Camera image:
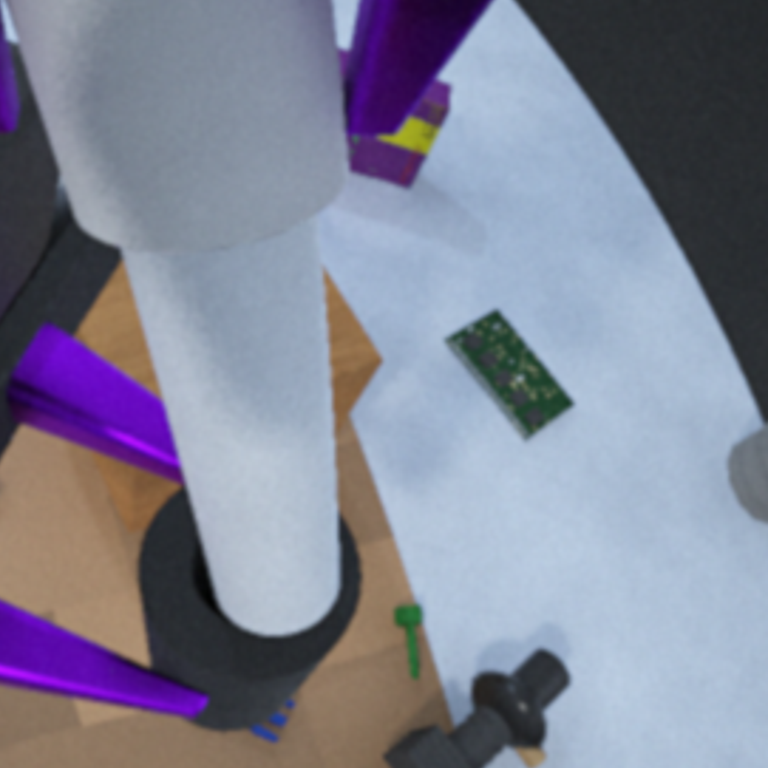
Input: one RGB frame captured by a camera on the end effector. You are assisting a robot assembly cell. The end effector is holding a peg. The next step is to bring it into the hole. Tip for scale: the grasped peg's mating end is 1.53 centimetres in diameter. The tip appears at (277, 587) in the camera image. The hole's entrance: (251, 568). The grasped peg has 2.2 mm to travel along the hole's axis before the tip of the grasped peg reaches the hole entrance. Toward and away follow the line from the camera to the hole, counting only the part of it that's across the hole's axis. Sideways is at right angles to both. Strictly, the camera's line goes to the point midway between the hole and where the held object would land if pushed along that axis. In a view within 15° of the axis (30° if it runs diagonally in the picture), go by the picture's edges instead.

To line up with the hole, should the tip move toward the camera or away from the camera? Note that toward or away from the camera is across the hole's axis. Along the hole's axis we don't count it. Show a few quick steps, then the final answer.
Tip at (277, 587), hole at (251, 568)
Gap along the axis ≈ 2.2 mm
Pushed straight in, it lands at (275, 592)
Its miss has a component of 14.7 px toward the camera
Scale that way ≈ 7.38 px/mm
Offset = 14.7 / 7.38 = 2.0 mm
Answer: Away
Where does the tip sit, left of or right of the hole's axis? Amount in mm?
Right, 4.0 mm
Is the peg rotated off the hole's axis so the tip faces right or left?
Right
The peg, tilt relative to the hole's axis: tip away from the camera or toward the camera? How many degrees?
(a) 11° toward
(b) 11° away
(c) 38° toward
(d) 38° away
a
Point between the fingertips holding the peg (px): (178, 112)
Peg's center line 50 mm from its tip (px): (220, 238)
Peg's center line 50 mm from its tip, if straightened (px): (368, 365)
